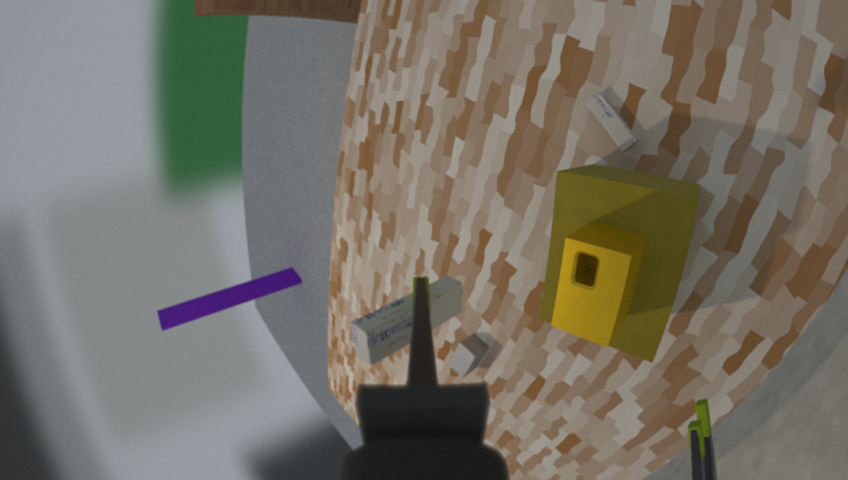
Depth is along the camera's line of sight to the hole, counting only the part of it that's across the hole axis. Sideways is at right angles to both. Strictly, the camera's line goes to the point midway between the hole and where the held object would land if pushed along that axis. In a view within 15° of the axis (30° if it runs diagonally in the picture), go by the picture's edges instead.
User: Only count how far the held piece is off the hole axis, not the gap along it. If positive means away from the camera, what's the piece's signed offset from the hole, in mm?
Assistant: +29.9 mm

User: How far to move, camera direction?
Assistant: 29.9 mm toward the camera.

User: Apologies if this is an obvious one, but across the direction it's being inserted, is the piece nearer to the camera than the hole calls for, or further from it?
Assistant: further

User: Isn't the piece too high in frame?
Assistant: Yes

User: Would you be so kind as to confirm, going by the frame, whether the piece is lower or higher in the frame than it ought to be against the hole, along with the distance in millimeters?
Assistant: Higher, 32.6 mm
